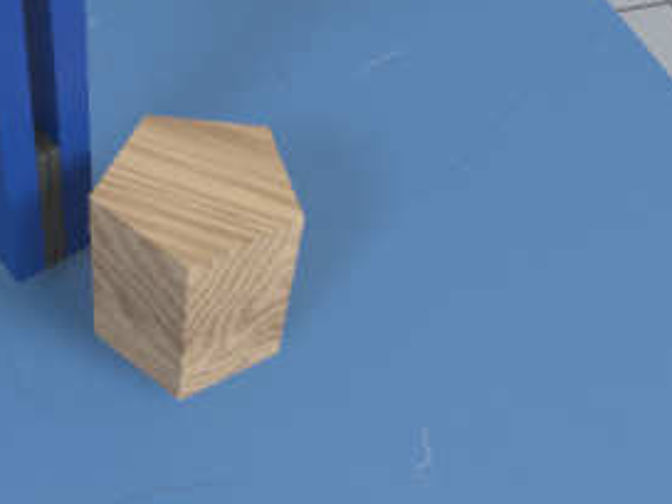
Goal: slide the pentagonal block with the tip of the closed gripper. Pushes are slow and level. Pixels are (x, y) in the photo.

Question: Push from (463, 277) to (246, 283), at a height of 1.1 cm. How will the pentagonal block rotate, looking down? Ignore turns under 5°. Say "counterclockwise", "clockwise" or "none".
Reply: none
